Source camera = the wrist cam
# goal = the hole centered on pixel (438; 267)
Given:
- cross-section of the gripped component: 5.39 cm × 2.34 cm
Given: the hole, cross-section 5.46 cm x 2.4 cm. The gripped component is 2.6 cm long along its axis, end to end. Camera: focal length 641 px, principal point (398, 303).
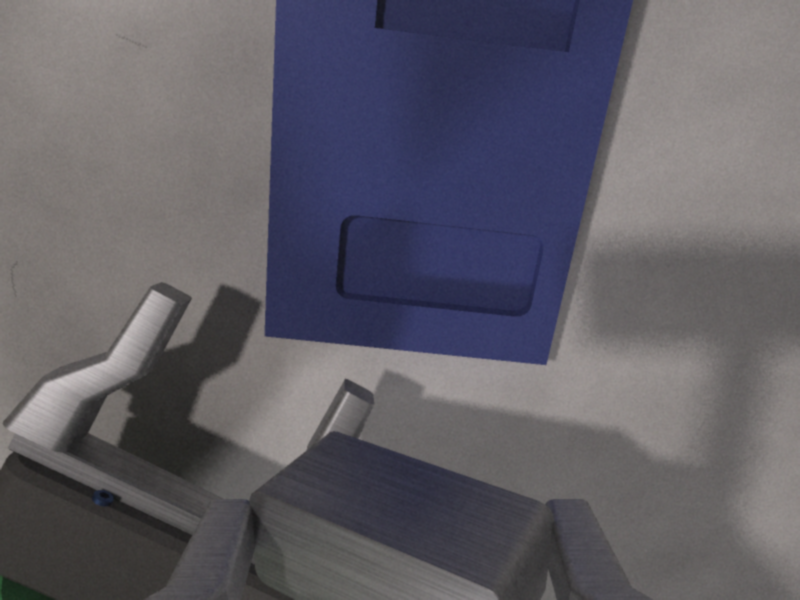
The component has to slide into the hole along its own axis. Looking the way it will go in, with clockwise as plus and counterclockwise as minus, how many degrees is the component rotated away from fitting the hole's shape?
-6.6°
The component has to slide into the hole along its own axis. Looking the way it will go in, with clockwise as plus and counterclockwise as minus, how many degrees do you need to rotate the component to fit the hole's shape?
+6.6°
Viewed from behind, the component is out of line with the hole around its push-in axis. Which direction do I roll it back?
Clockwise
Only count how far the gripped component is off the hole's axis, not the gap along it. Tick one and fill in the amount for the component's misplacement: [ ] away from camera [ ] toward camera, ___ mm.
Away from camera, 34.6 mm
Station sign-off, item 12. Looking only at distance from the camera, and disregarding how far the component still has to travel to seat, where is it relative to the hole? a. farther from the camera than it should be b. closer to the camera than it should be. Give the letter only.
a
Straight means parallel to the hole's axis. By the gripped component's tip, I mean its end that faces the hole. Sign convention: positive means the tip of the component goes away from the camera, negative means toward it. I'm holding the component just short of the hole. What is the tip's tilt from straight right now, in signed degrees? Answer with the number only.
7.0
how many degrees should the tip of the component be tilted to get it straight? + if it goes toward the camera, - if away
+7.0°
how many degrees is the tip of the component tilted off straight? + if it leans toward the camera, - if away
-7.0°
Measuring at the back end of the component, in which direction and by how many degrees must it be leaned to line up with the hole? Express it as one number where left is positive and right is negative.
-29.5°
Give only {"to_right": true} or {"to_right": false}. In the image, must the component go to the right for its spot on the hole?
{"to_right": true}
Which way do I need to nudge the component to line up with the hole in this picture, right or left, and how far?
Right, 8.1 mm
